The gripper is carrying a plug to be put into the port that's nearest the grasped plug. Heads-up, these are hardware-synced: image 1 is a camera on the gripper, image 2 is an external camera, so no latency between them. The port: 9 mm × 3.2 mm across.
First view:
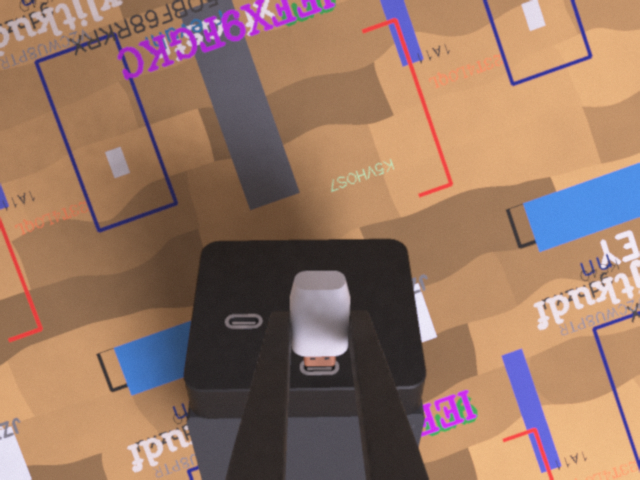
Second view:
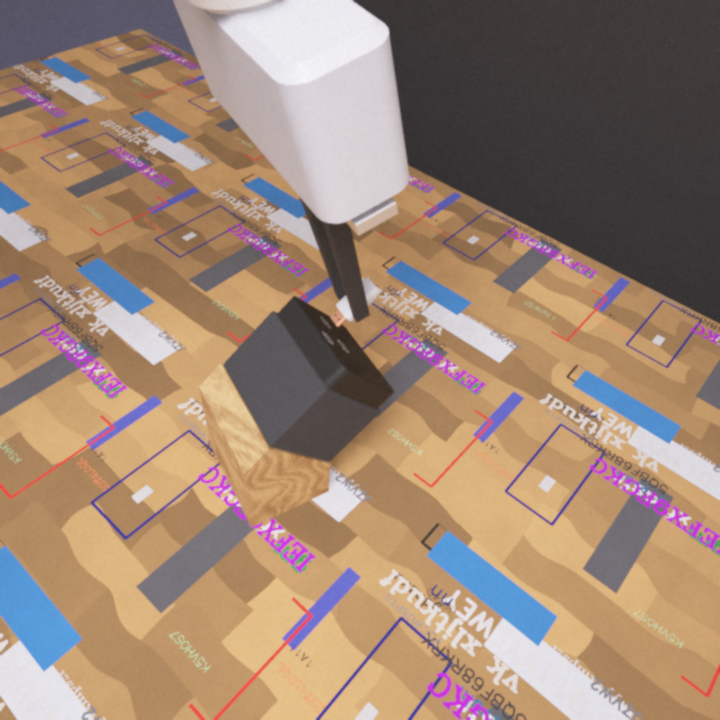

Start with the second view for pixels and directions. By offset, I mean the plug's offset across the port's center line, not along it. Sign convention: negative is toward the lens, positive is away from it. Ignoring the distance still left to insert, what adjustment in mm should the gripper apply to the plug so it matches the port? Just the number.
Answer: 4

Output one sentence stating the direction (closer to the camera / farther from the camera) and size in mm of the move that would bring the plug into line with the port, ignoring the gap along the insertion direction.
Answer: Move it 4 mm farther from the camera.

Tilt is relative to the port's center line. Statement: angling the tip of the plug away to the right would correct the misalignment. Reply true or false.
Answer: true

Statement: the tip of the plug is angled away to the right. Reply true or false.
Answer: false

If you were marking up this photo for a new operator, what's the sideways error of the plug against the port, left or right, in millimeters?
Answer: Left, 3 mm

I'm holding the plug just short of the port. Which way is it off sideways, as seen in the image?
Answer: Left.

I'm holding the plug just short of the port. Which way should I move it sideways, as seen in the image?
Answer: Right.

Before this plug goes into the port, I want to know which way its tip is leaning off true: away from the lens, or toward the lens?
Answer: Toward the lens

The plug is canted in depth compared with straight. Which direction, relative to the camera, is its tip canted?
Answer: Toward the camera
